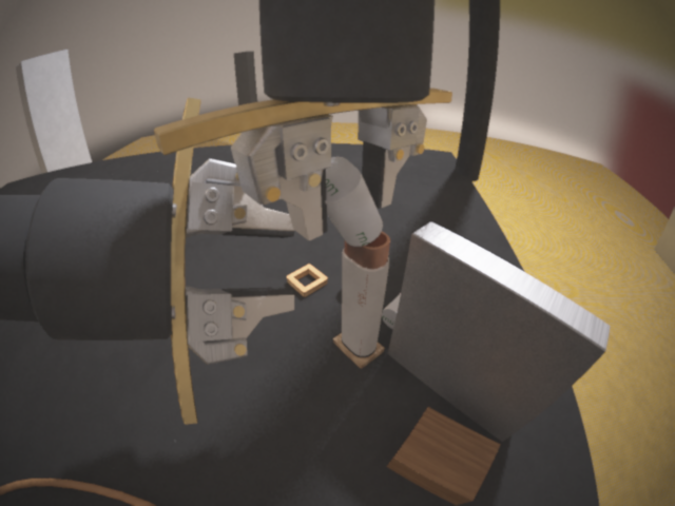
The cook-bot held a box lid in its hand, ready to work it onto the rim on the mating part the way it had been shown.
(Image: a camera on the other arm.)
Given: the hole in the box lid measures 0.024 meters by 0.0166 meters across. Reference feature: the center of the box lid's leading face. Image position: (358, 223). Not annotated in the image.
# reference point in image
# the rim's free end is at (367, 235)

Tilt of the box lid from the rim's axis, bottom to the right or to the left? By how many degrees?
right, 20 deg

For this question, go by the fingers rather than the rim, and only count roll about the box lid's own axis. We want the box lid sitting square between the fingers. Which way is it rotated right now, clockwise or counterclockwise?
Right now it's rotated clockwise, by 16°.

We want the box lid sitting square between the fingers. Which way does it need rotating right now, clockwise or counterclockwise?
It needs rotating counterclockwise, by 16°.

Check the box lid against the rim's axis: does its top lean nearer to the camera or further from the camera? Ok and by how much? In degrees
nearer, 21 deg

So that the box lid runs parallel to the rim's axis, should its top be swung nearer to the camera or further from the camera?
further

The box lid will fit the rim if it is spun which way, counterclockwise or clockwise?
counterclockwise

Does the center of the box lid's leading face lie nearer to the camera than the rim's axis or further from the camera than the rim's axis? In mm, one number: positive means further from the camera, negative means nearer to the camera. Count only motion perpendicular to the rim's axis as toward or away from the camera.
+0.7

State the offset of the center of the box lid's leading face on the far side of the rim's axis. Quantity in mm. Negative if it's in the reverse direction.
+0.7

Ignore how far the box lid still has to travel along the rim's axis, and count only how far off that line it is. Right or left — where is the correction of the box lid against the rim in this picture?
Right
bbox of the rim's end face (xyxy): [344, 222, 390, 249]
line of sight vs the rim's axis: 56 deg
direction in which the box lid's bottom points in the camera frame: [0.37, 0.51, 0.77]
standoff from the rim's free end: 5.5 mm
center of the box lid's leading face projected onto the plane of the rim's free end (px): (357, 233)
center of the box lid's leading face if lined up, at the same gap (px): (367, 225)
